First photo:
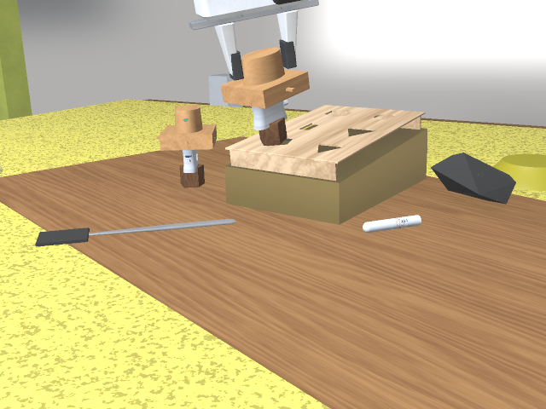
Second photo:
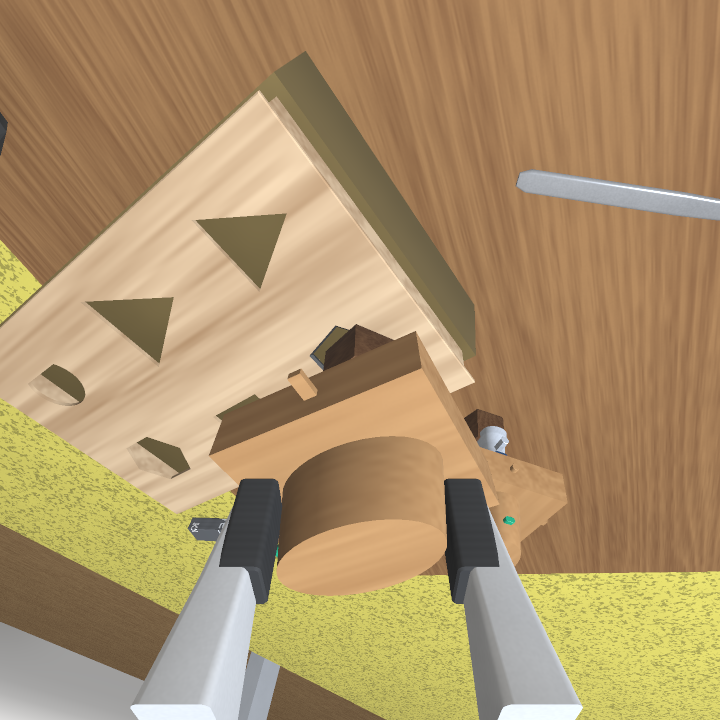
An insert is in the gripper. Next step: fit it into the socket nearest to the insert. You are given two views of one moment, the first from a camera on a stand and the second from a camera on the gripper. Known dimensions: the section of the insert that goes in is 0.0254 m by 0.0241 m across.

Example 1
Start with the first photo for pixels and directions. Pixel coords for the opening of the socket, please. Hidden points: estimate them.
[277, 141]
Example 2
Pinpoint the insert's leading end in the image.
[273, 141]
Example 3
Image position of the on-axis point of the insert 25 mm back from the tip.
[269, 115]
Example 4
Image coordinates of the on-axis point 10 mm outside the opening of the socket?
[276, 131]
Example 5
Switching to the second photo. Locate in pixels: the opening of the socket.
[349, 357]
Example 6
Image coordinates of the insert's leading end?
[362, 353]
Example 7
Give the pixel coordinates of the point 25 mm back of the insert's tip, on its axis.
[361, 397]
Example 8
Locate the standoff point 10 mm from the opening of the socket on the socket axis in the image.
[346, 375]
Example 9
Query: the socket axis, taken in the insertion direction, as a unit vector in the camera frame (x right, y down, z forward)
[0.08, -0.61, 0.79]
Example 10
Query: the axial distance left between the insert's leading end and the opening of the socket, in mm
2
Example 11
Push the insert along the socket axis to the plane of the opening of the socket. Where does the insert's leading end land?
[363, 349]
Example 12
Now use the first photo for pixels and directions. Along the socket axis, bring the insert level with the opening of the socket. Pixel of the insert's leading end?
[273, 143]
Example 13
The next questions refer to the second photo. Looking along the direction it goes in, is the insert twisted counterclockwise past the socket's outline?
No.
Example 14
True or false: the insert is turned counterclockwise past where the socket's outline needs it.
False
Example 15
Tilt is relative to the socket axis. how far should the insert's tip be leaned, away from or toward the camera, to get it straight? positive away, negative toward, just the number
-4°
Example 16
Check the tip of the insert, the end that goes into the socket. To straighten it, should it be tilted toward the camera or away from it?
Toward the camera
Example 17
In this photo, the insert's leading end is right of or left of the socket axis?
right
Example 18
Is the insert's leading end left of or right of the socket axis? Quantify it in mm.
5 mm right
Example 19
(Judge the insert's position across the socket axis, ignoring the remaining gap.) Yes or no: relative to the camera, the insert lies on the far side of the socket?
No
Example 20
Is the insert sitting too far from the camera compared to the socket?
No
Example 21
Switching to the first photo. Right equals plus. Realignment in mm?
4 mm
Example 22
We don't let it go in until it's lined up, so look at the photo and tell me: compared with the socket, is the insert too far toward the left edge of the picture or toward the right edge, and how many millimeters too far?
Toward the left edge, 4 mm
